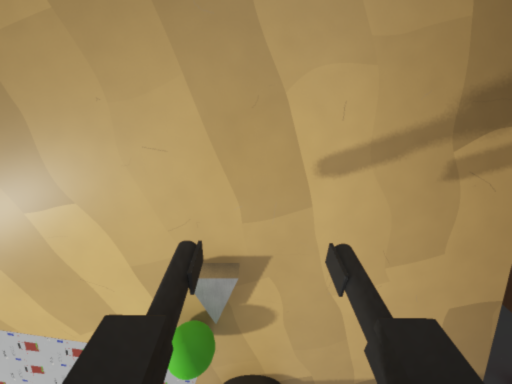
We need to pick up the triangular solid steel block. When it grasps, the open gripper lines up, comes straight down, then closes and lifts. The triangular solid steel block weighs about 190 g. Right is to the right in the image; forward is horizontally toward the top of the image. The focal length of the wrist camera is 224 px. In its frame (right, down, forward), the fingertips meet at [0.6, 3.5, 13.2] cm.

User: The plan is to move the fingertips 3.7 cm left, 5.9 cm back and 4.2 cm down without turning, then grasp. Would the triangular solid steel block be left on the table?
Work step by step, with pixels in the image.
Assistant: Open fingertips: [177, 270] and [261, 272]
Their height above the table: 1.0 cm
Way in: clear.
The fingers overlap it by 0.8 cm from their tips.
Width at the pads: 4.5 cm
Once gripped, the pads press on it head-on.
Weight: about 190 g
Center of mass: [214, 286], 1.8 cm horizontally from the middle of where it's gripped
The pads can hold that.
Answer: No

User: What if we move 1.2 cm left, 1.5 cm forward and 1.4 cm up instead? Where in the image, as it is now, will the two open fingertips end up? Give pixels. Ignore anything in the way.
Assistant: [169, 246] and [314, 249]

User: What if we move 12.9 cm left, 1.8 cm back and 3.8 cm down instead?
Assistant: [47, 236] and [143, 238]

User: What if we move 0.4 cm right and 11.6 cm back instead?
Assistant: [223, 361] and [312, 361]

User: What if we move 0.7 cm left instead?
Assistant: [191, 250] and [315, 252]

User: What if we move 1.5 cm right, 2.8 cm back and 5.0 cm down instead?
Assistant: [236, 235] and [322, 237]

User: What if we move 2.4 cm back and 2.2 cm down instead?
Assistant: [212, 255] and [313, 257]

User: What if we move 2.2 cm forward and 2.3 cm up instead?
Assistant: [187, 247] and [348, 251]

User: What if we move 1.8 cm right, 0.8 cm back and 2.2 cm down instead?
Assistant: [236, 238] and [341, 240]
